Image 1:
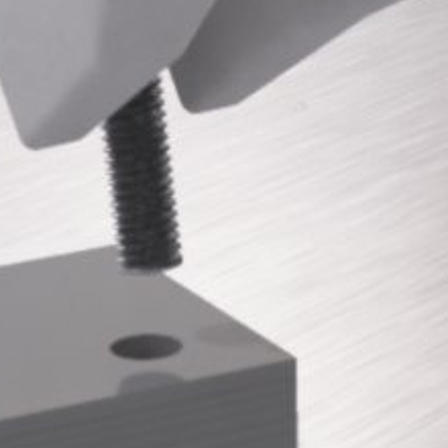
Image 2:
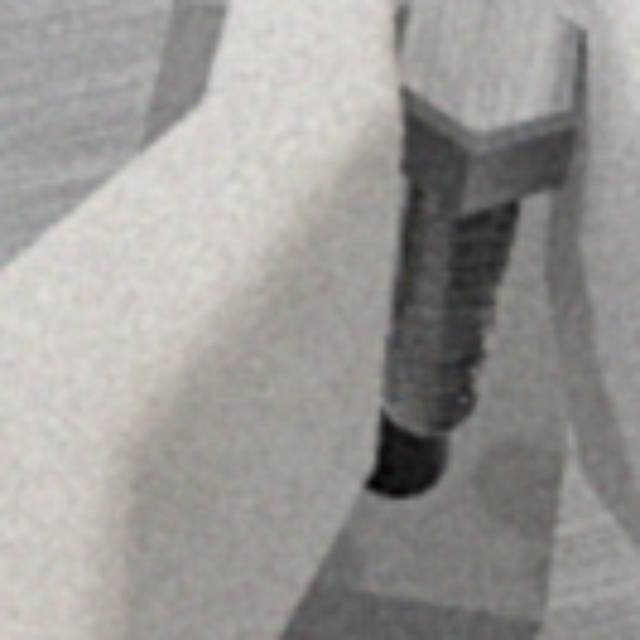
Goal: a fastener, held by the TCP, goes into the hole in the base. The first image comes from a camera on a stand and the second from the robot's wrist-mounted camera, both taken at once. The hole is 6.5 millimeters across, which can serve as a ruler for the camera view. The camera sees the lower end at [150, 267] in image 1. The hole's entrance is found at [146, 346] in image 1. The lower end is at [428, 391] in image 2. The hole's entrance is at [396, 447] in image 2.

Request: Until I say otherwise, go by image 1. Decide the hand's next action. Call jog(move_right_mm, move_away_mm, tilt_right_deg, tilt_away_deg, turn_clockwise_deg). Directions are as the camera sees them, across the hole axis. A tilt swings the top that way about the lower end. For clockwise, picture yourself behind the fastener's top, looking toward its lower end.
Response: jog(-0.6, -1.3, 5, -7, 0)
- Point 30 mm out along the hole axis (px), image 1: [134, 5]
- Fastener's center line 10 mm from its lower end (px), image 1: [137, 153]
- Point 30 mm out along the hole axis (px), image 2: [450, 220]
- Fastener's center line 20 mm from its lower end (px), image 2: [465, 186]
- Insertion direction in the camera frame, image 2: [-0.07, 0.51, 0.86]
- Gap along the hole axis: 7 mm
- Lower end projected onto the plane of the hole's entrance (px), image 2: [417, 436]
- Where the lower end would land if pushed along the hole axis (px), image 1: [153, 341]
